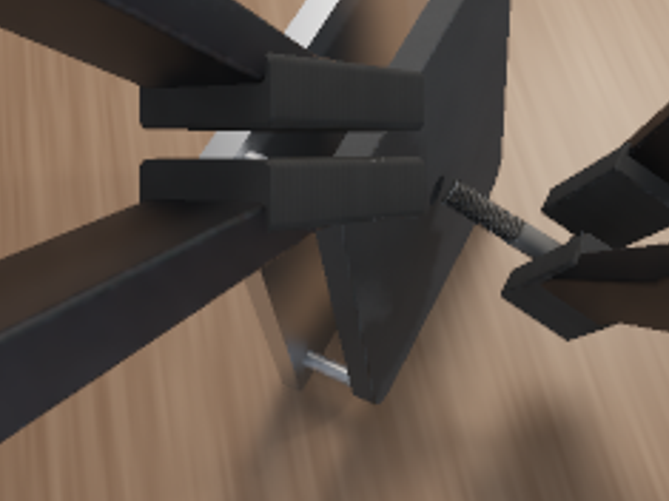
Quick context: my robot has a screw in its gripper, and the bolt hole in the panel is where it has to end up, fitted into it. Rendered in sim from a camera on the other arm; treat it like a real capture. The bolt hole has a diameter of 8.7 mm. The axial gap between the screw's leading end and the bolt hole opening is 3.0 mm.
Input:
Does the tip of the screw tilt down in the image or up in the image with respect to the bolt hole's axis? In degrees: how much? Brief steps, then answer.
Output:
Tip at (448, 190)
30 mm back along its center line: (542, 248)
If it were straight, that would be at (554, 231)
The difference has a component of 20.7 px down in the image
At about 3.78 px/mm, that's 20.7 / 3.78 = 5.5 mm
Its rear end leans asin(5.5 / 30) = 11° that way, so its tip points up in the image
Answer: 11° up
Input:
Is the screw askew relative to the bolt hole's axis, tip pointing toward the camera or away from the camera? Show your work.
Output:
If it were straight, the screw would be seen about 77° from end-on
It's seen about 100° from end-on
Its rear end leans 100 - 77 = 23° away from the camera, so its tip points toward the camera
Answer: Toward
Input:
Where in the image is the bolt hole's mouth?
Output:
(436, 190)
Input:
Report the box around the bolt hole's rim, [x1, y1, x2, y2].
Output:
[429, 175, 443, 205]
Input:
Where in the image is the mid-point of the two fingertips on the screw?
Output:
(559, 262)
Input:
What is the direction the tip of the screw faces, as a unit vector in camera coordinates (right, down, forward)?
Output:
[-0.85, -0.52, -0.08]
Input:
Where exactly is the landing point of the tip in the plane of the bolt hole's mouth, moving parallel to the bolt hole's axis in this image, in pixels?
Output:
(438, 186)
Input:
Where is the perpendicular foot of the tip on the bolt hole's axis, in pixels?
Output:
(446, 194)
